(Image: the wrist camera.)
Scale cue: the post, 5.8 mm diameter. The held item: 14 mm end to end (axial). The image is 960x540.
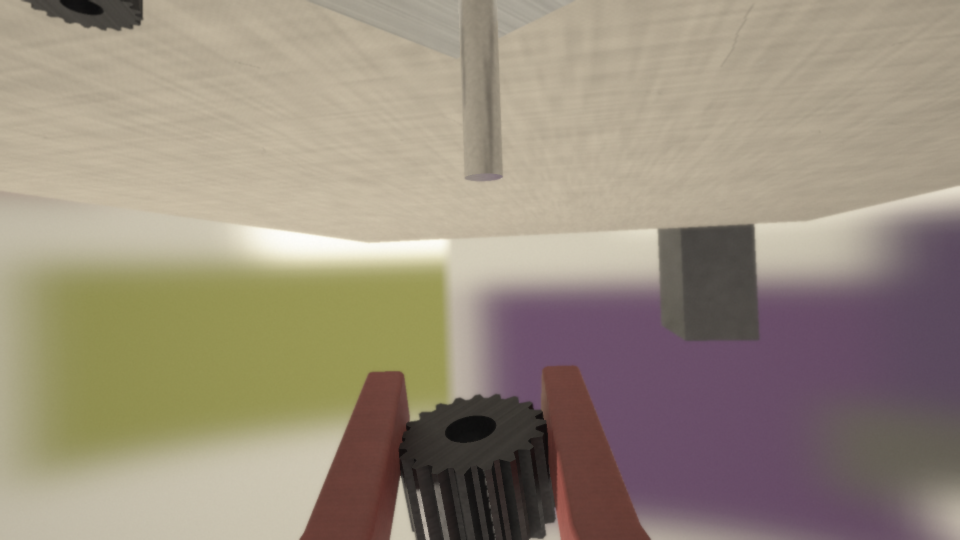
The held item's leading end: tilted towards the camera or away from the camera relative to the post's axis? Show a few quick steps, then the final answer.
Leading end at (470, 428)
10 mm back along its center line: (480, 488)
If it were straight, that would be at (472, 496)
The difference has a component of 6.0 px away from the camera
At about 2.88 px/mm, that's 6.0 / 2.88 = 2.1 mm
Its back end leans asin(2.1 / 10) = 12° that way, so its leading end points towards the camera
Answer: Towards
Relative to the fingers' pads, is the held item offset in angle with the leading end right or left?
Left
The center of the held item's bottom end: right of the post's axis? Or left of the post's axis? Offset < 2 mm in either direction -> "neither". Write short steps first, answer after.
Leading end at (470, 428), post at (483, 177)
Gap along the axis ≈ 37.0 mm
Pushed straight on, it lands at (462, 178)
Its miss has a component of 21.7 px left
Scale that way ≈ 6.73 px/mm
Offset = 21.7 / 6.73 = 3.2 mm
Answer: Left
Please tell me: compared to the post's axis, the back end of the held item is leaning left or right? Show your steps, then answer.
Leading end at (470, 428)
10 mm back along its center line: (480, 488)
If it were straight, that would be at (472, 496)
The difference has a component of 7.9 px right
At about 6.68 px/mm, that's 7.9 / 6.68 = 1.2 mm
Its back end leans asin(1.2 / 10) = 7° that way, so its leading end points left
Answer: Right
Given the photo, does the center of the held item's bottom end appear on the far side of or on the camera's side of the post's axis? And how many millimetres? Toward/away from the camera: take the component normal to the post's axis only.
0.5 mm to the far side
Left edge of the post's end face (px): (464, 178)
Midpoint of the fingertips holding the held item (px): (474, 395)
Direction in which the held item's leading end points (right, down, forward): [-0.15, -0.97, -0.19]
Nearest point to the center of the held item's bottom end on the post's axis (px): (492, 428)
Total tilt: 14°
